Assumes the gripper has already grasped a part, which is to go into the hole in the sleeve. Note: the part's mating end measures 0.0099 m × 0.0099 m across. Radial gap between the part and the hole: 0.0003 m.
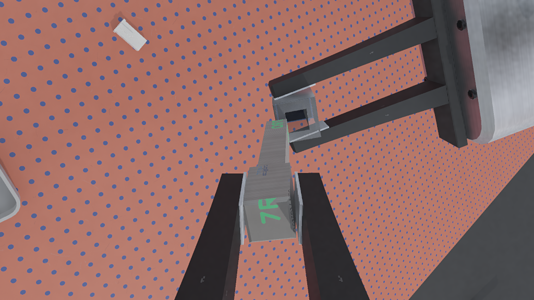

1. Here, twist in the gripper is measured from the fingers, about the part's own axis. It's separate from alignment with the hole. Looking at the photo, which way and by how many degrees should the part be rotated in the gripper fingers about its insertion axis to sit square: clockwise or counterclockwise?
clockwise, 8°
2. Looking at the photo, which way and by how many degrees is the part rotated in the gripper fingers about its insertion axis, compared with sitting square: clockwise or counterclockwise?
counterclockwise, 8°
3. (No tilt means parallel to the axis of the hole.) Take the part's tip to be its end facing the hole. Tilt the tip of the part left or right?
Left
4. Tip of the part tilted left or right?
Right
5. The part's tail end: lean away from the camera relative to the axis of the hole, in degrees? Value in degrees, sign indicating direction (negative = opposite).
0
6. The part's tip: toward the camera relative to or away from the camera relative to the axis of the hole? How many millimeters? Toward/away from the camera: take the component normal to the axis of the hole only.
2.6 mm away
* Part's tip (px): (277, 129)
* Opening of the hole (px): (297, 121)
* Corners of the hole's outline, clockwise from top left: (284, 112), (306, 108), (309, 129), (288, 133)
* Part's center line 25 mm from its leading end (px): (276, 148)
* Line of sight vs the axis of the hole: 17 degrees
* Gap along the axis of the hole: 0.4 mm
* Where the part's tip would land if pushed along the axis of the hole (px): (277, 129)
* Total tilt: 3 degrees
